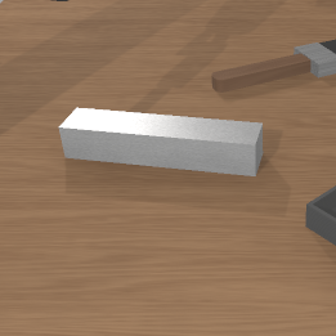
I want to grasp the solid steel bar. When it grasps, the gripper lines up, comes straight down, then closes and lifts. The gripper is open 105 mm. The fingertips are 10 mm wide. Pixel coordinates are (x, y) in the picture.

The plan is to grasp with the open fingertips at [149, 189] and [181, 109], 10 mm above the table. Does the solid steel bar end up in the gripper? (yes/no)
yes
